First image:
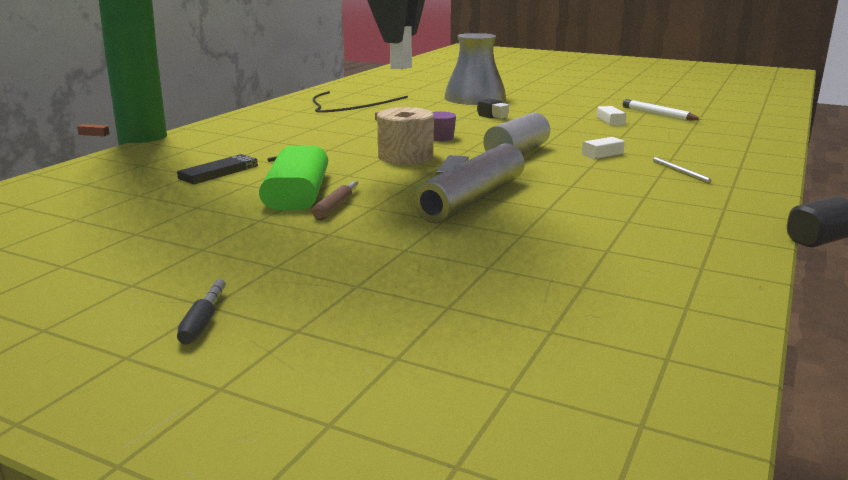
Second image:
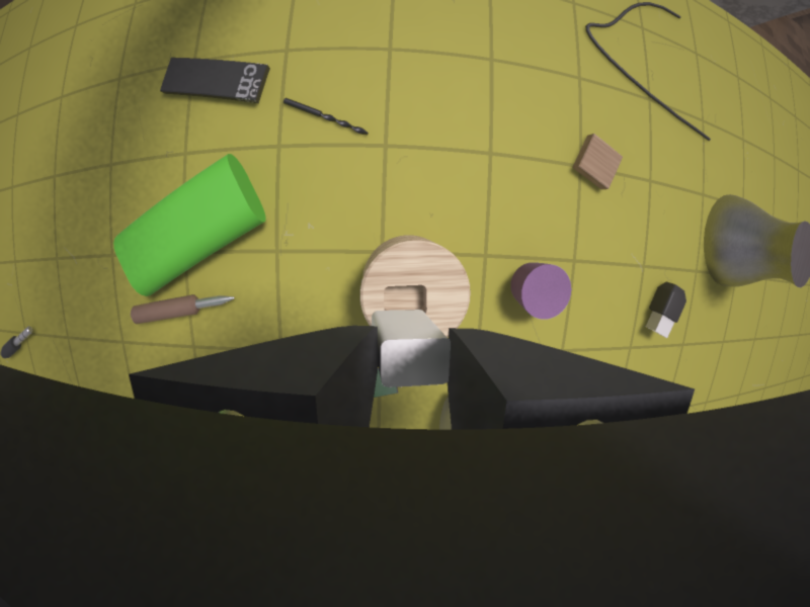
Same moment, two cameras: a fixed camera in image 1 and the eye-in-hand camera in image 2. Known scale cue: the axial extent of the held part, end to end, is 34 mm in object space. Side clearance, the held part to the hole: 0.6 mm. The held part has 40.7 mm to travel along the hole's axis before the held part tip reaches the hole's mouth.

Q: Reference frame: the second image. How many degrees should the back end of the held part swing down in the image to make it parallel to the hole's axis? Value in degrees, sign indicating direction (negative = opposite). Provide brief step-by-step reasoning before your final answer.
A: Leading end at [398, 328]
30 mm back along its center line: [413, 358]
If it were straight, that would be at [405, 362]
The difference has a component of 4.4 px up in the image
At about 3.51 px/mm, that's 4.4 / 3.51 = 1.3 mm
Its back end leans asin(1.3 / 30) = 2° that way, so its leading end points down in the image
Answer: 2

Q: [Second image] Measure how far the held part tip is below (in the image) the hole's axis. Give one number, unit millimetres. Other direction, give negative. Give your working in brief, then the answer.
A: Leading end at [398, 328], hole at [405, 300]
Gap along the axis ≈ 40.7 mm
Pushed straight in, it lands at [392, 300]
Its miss has a component of 0.6 px up in the image
Scale that way ≈ 2.2 px/mm
Offset = 0.6 / 2.2 = 0.3 mm
Answer: -0.3

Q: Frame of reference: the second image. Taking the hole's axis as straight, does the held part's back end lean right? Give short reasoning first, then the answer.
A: Leading end at [398, 328]
30 mm back along its center line: [413, 358]
If it were straight, that would be at [405, 362]
The difference has a component of 8.3 px right
At about 3.81 px/mm, that's 8.3 / 3.81 = 2.2 mm
Its back end leans asin(2.2 / 30) = 4° that way, so its leading end points left
Answer: yes

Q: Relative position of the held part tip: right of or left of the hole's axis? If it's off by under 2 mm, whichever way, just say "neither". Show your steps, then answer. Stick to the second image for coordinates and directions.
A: Leading end at [398, 328], hole at [405, 300]
Gap along the axis ≈ 40.7 mm
Pushed straight in, it lands at [392, 300]
Its miss has a component of 13.2 px left
Scale that way ≈ 2.25 px/mm
Offset = 13.2 / 2.25 = 5.9 mm
Answer: left

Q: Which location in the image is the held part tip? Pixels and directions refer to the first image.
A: [401, 68]

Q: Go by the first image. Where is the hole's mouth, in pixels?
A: [405, 114]

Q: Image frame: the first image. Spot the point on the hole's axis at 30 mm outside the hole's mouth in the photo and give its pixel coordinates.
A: [404, 79]

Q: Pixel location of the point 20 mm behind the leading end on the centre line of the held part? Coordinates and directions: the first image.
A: [400, 43]

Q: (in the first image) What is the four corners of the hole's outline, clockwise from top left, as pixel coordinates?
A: [393, 116], [402, 111], [416, 113], [407, 117]

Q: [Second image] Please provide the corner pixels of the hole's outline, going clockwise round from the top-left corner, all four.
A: [383, 286], [426, 284], [427, 315], [384, 317]

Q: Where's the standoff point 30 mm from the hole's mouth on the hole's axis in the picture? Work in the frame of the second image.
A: [412, 319]

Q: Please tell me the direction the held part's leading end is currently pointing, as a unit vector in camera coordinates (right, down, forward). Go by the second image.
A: [-0.15, -0.20, 0.97]

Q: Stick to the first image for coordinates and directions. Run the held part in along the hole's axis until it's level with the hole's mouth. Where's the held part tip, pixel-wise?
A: [401, 115]

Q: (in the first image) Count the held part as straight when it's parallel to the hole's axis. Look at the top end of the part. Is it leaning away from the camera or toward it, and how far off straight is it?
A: Away from the camera, 5 degrees

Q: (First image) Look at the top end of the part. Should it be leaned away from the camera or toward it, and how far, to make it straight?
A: Toward the camera, 5 degrees
